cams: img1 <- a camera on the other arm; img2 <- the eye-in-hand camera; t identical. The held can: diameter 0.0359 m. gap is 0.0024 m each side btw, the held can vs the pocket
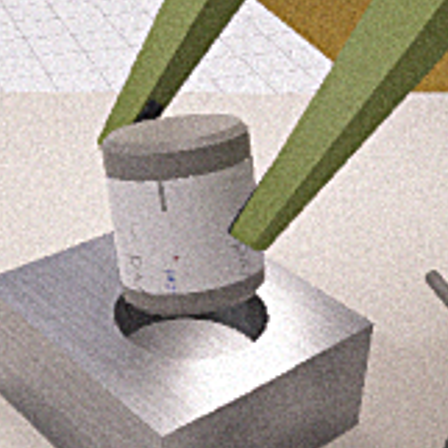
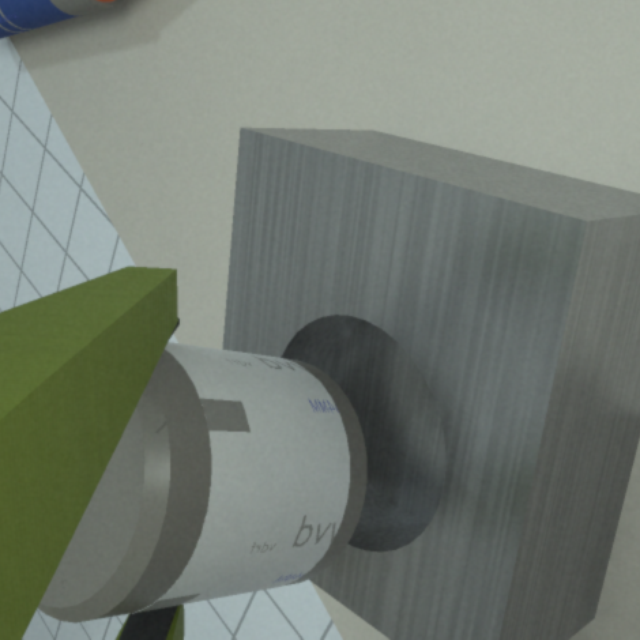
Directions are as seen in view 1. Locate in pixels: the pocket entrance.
[191, 312]
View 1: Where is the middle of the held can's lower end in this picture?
[195, 291]
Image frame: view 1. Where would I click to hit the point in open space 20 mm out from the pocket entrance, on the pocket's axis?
[195, 247]
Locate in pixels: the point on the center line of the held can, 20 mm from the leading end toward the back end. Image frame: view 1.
[185, 215]
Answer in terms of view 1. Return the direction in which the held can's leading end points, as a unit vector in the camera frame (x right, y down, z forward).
[0.12, 0.95, 0.27]
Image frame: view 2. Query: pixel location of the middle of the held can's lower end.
[286, 469]
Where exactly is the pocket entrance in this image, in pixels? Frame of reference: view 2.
[351, 434]
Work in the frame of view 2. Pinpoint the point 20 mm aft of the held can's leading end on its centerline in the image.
[193, 471]
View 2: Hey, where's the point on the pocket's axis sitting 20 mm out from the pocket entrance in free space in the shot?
[258, 466]
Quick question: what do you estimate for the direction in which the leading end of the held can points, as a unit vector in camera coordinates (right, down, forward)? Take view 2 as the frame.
[0.58, 0.14, 0.80]
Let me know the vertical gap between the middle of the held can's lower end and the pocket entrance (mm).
10.7
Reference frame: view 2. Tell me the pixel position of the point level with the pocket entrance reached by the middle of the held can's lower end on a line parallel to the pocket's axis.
[333, 452]
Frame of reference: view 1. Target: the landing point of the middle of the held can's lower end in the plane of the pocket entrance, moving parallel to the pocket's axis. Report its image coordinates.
[194, 326]
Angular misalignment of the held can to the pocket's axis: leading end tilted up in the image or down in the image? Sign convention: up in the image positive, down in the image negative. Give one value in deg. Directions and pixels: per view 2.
-13
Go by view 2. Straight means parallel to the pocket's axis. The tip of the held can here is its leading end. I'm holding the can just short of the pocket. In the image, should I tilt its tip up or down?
Up
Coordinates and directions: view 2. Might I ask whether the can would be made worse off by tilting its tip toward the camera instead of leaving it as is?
No
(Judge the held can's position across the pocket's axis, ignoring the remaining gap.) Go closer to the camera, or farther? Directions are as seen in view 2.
Closer.
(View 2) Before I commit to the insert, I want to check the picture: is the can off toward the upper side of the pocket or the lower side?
It's off toward the lower side in the picture.
